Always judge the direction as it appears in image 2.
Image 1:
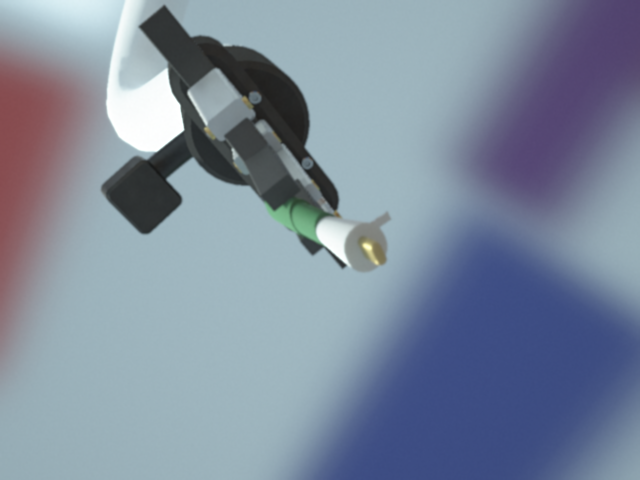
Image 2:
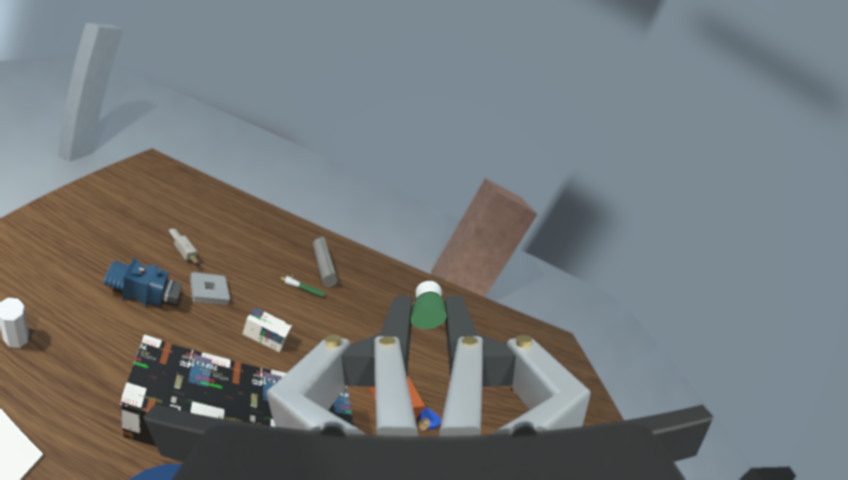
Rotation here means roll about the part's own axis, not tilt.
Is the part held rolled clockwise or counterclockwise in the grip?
Counterclockwise
